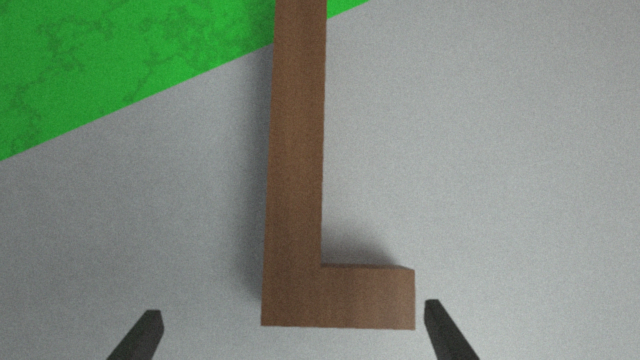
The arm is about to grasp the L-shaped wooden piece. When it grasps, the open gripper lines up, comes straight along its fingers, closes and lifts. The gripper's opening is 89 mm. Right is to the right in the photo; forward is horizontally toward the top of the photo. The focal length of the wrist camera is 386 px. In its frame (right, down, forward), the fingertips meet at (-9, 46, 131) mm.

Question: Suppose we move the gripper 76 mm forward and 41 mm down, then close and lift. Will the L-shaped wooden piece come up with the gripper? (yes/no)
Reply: yes
